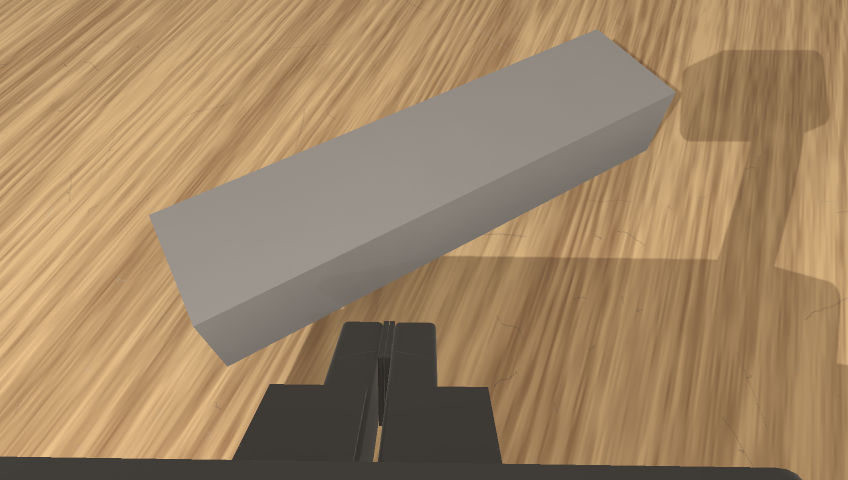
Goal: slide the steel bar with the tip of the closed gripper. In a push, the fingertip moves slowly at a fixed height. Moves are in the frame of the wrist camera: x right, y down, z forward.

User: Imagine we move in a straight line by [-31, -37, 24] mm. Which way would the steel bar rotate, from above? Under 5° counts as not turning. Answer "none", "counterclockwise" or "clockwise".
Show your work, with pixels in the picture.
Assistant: The push goes from [389, 352] to [300, 226].
In the picture, it goes mostly up.
The center of mass is at [434, 177]. Projected to the push's height, it's at [434, 166].
The push's line passes left of the center of mass.
Pushing up, left of the center of mass, turns it clockwise.
Answer: clockwise
